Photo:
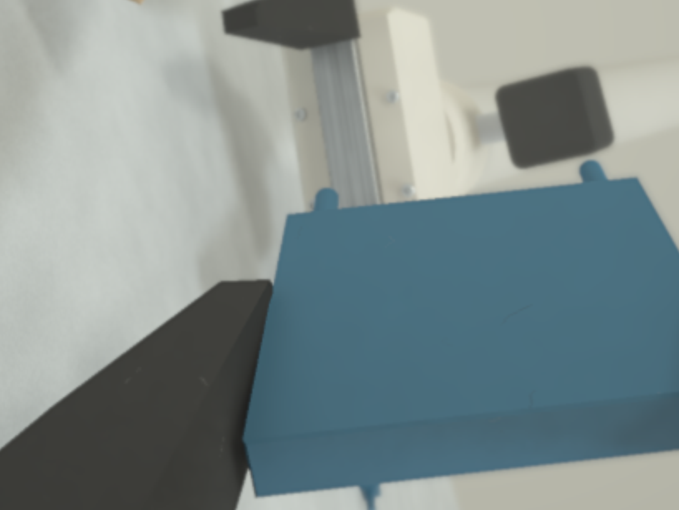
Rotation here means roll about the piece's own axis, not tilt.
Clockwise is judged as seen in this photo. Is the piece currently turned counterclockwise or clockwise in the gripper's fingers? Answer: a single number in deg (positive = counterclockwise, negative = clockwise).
+1

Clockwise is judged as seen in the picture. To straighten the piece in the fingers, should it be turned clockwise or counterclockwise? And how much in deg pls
clockwise, 1 degree

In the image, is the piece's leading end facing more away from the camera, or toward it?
away
